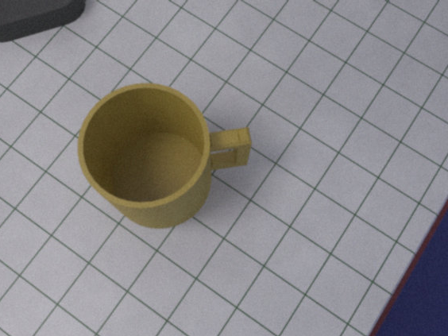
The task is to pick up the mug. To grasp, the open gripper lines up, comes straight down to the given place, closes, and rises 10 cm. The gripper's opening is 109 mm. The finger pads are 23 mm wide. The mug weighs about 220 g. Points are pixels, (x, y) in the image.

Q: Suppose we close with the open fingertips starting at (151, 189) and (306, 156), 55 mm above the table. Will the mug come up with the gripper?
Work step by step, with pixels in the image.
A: Way in: clear.
The fingers overlap it by 27 mm from their tips.
Width at the pads: 6 mm
Once gripped, the pads press on it about 10° from head-on.
Weight: about 220 g
Center of mass: (162, 164), 34 mm horizontally from the middle of where it's gripped
The pads can hold that.
Answer: Yes
